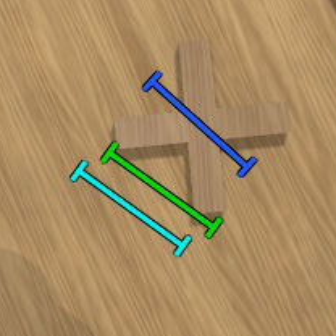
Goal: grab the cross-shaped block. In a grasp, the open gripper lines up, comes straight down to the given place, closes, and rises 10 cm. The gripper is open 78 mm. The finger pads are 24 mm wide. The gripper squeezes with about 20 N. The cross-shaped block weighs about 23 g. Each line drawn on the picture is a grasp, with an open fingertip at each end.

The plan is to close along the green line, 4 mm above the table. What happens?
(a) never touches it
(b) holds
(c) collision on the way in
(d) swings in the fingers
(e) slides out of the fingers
c
